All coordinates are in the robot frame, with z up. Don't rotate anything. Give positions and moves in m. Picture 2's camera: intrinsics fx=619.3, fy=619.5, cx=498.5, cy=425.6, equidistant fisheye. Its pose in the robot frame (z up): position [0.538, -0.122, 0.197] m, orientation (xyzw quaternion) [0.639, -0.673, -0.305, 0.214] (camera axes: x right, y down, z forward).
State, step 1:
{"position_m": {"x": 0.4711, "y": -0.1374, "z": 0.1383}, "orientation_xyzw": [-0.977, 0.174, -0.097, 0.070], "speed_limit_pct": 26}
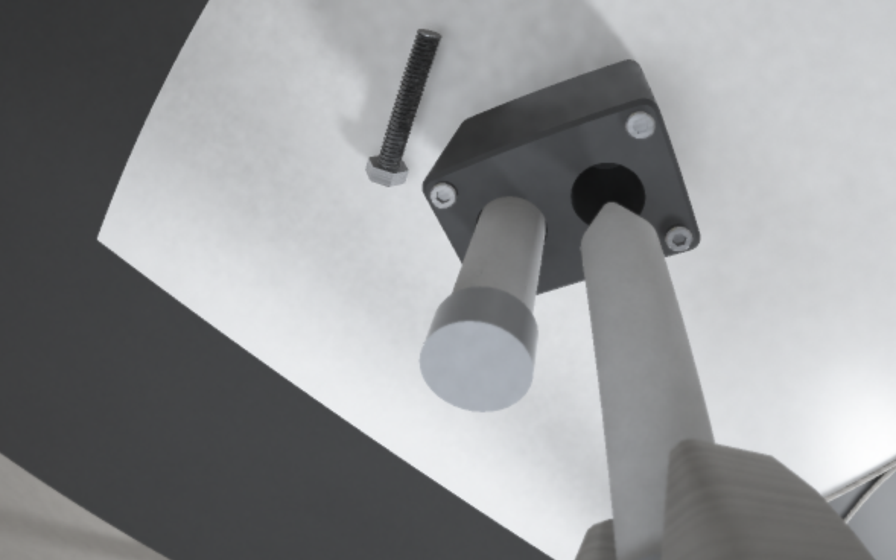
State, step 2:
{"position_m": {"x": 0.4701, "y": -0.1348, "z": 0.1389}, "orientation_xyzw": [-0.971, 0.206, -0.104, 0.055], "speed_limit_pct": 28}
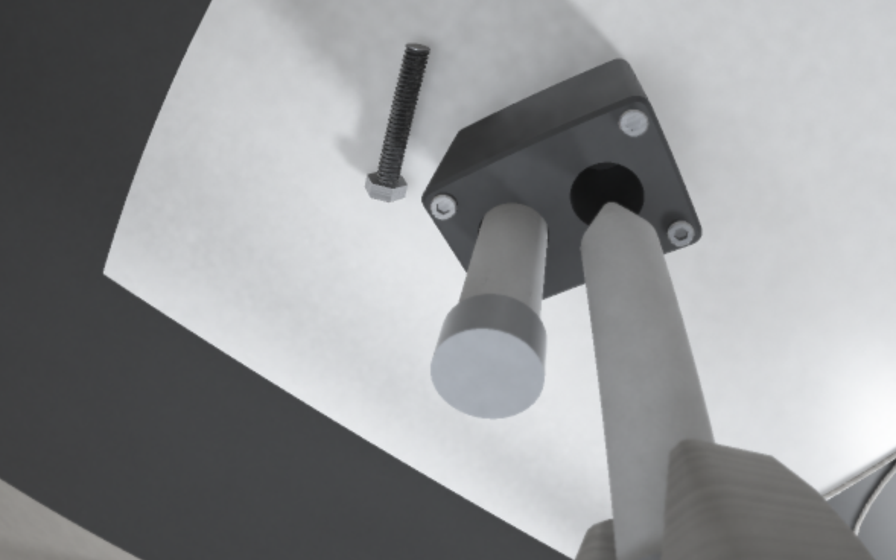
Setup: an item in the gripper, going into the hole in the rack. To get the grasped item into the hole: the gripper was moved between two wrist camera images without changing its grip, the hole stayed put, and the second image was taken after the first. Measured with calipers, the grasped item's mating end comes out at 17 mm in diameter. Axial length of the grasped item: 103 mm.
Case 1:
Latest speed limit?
28%

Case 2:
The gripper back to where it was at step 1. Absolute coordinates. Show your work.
Now at {"x": 0.4701, "y": -0.1348, "z": 0.1389}
Move by {"x": 0.0010, "y": -0.0026, "z": -0.0006}
x: 0.4701 + 0.0010 = 0.4711
y: -0.1348 - 0.0026 = -0.1374
z: 0.1389 - 0.0006 = 0.1383
So: {"x": 0.4711, "y": -0.1374, "z": 0.1383}
